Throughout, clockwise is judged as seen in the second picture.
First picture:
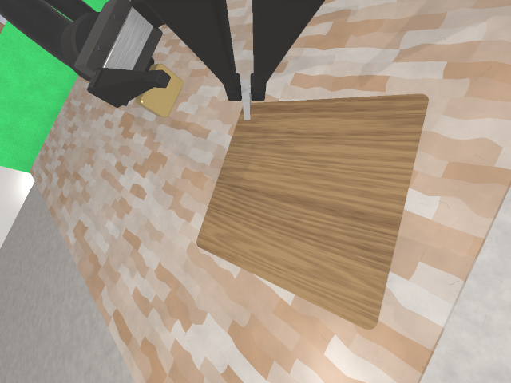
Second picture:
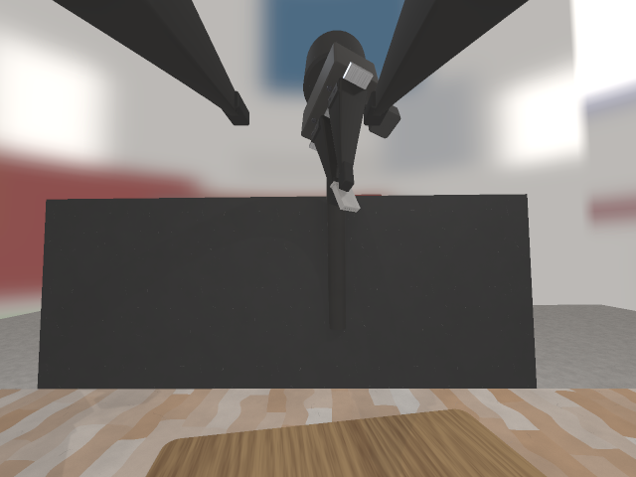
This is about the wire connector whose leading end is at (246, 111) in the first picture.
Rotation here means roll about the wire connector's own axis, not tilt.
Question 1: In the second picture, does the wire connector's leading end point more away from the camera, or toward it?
Toward

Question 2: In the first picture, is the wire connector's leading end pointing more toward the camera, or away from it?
Away
